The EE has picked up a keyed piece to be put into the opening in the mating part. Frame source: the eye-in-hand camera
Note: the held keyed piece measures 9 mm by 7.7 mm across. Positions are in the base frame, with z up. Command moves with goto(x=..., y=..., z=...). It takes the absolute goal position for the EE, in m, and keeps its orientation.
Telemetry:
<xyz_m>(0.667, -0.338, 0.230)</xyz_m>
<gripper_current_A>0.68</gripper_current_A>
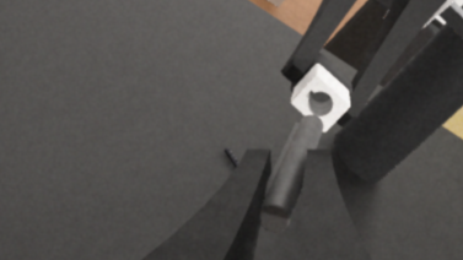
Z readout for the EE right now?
0.230 m
